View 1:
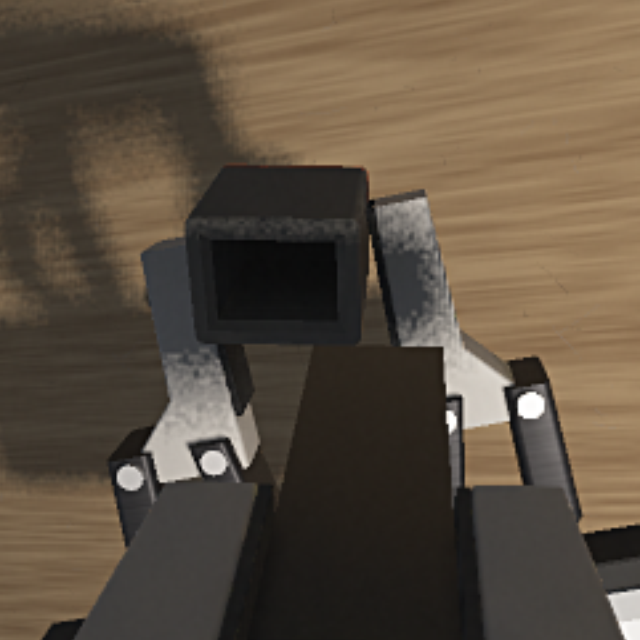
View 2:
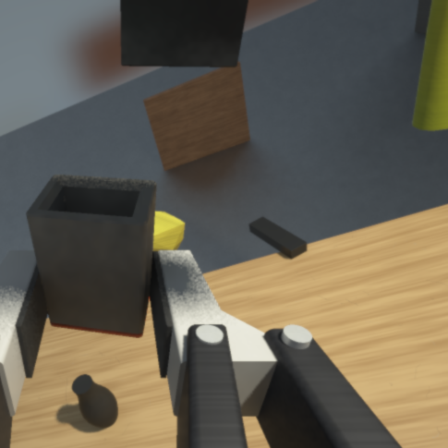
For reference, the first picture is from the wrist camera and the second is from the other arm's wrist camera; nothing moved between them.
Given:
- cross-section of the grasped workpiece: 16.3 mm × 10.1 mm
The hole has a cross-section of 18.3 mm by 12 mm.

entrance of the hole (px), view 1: (274, 284)
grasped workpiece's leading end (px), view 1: (378, 382)
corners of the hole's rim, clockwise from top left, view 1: (209, 242), (335, 244), (337, 324), (216, 322)
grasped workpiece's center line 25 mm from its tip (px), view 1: (371, 475)
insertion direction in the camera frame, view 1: [0.00, -0.53, 0.85]
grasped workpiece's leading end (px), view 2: (179, 59)
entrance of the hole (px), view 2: (94, 195)
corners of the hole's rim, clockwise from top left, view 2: (62, 180), (140, 185), (131, 213), (45, 206)
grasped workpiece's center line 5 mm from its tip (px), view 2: (182, 19)
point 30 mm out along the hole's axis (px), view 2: (82, 27)
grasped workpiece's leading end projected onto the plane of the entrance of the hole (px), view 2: (167, 211)
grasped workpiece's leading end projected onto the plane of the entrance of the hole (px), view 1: (383, 312)

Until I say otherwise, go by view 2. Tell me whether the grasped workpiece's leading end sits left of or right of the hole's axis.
right

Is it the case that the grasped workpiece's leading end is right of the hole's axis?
yes

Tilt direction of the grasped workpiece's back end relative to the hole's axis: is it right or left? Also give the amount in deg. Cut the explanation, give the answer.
0 degrees

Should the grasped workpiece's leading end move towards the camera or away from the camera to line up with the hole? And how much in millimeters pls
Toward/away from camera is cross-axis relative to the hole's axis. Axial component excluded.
away, 7 mm
